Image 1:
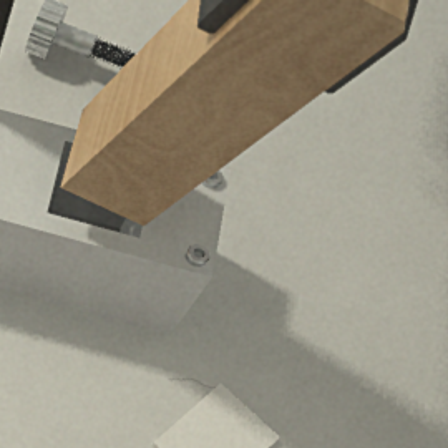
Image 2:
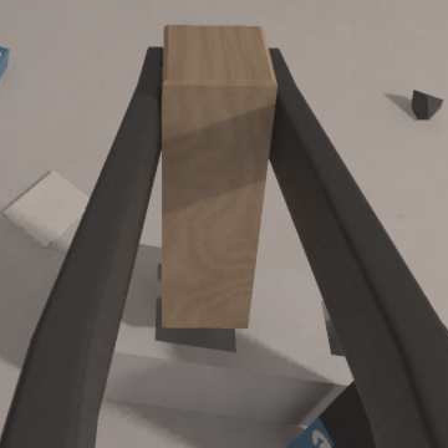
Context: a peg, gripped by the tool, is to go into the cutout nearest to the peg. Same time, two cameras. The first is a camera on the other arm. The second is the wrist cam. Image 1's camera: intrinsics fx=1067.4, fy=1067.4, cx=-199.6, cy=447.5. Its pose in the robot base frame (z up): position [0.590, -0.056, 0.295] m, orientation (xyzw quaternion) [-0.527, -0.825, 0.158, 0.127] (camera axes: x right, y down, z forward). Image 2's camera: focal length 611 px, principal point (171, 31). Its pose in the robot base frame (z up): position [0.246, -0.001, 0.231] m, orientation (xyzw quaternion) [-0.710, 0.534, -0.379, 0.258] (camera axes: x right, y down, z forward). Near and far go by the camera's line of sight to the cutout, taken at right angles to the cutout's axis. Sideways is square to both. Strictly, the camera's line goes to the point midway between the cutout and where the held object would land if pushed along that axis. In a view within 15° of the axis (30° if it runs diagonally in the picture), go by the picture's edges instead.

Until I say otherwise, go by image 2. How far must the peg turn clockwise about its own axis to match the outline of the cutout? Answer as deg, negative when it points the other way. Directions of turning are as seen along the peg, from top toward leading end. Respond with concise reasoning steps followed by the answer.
Across its leading end, its midline runs from (166, 291) to (240, 292)
Matched to the cutout, that would run from (166, 292) to (240, 292)
So it's rolled about 0°
=> 0
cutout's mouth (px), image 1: (101, 188)
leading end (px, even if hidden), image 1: (111, 169)
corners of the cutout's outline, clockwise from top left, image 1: (65, 140), (155, 164), (139, 238), (46, 212)
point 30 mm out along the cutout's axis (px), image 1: (134, 121)
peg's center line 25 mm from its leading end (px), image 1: (159, 126)
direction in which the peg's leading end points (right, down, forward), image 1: [-0.26, 0.22, 0.94]
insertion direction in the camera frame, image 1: [-0.04, 0.40, 0.92]
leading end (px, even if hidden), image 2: (203, 292)
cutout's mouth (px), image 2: (195, 305)
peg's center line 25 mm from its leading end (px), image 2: (205, 242)
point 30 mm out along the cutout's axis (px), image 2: (222, 258)
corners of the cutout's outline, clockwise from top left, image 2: (157, 263), (231, 275), (236, 352), (155, 340)
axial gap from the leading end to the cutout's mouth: 9.1 mm
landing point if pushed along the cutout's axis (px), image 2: (195, 305)
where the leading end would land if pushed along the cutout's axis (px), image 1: (101, 188)
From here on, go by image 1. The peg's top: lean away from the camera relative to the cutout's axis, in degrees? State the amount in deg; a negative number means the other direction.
-3
